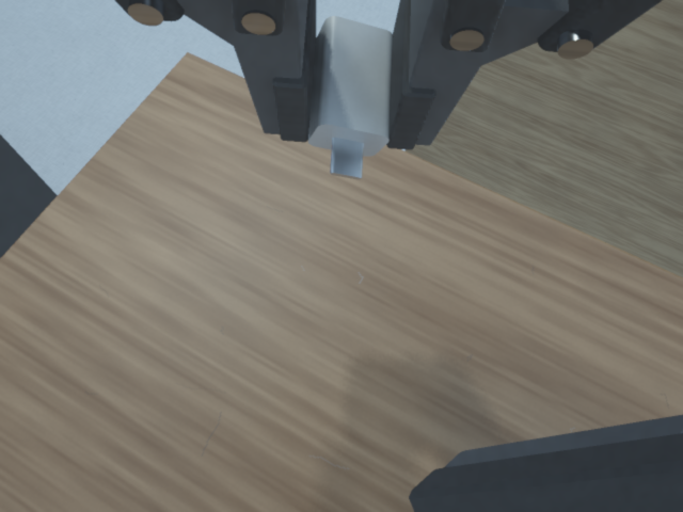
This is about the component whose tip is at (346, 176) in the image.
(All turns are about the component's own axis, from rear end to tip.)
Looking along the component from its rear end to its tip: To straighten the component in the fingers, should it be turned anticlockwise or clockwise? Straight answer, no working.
Clockwise
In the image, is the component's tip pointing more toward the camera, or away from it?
Toward
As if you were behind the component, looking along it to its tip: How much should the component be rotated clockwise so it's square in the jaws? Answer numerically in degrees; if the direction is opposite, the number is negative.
+16
